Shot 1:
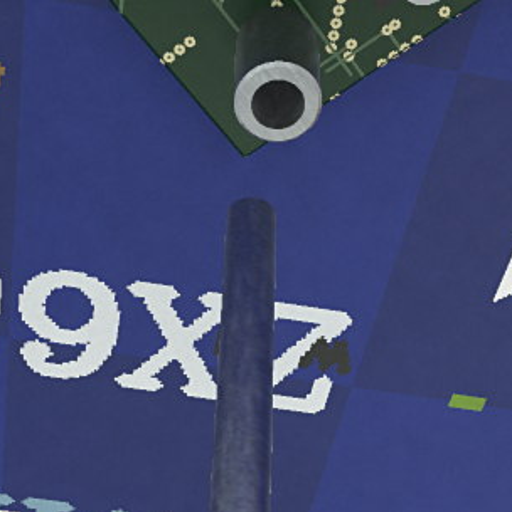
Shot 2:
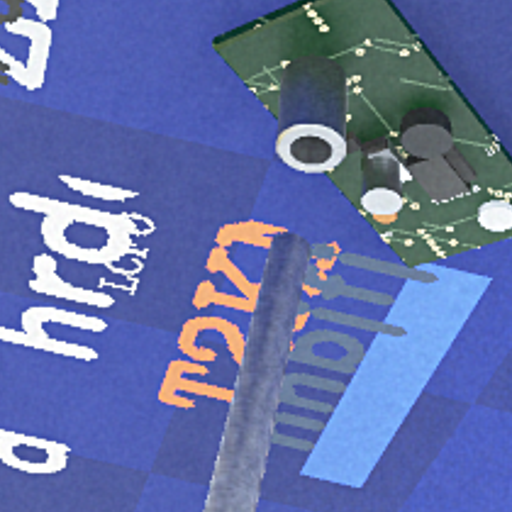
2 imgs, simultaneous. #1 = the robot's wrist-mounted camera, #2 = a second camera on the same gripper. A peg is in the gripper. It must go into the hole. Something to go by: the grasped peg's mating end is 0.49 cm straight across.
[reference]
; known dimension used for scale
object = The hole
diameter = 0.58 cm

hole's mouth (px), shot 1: (278, 104)
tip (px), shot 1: (251, 216)
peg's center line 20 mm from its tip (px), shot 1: (245, 371)
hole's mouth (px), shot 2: (311, 150)
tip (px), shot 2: (290, 246)
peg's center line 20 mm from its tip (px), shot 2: (256, 394)
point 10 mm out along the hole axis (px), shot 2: (308, 210)
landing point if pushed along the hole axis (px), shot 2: (297, 134)
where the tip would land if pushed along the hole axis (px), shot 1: (252, 122)
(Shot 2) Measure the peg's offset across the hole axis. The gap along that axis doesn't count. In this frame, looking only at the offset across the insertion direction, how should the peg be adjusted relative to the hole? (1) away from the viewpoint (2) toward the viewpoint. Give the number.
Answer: 1
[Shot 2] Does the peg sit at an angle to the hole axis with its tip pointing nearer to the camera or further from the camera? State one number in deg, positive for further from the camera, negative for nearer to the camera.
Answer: +2
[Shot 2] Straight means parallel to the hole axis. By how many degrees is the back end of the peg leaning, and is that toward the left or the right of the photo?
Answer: 8°, toward the left.
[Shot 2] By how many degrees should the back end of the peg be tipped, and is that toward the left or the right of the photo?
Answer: 8°, toward the right.
